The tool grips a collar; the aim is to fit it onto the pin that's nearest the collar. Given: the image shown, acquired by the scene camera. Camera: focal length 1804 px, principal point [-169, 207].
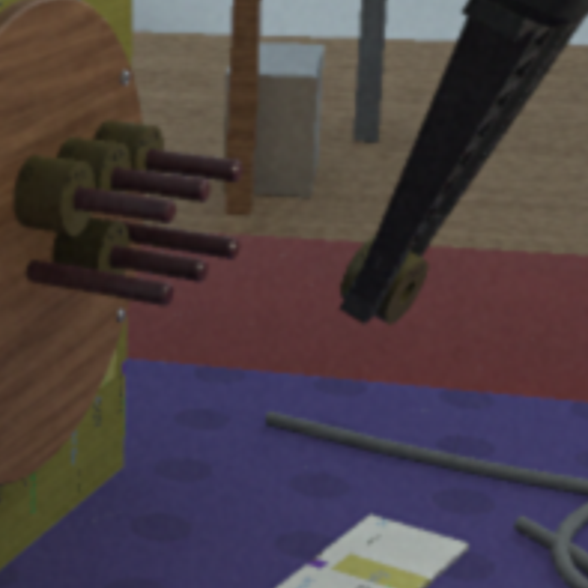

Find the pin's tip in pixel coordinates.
[236, 249]
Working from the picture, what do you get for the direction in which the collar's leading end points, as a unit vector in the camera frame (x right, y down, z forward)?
[-0.70, -0.46, 0.54]
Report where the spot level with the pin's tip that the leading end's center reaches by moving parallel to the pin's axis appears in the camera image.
[239, 248]
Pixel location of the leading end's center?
[360, 267]
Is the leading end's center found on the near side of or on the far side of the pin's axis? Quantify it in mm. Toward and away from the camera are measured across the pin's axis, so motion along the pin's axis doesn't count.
Hard to tell from this view: somewhere between 2.0 mm to the near side and 10.0 mm to the far side. I'd look again from closer, or from another side.
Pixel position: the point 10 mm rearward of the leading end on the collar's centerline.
[386, 281]
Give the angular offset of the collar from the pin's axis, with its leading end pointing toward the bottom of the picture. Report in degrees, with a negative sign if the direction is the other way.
-20
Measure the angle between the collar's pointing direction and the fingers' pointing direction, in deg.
84 degrees
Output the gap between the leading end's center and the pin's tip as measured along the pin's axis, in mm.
42.4 mm
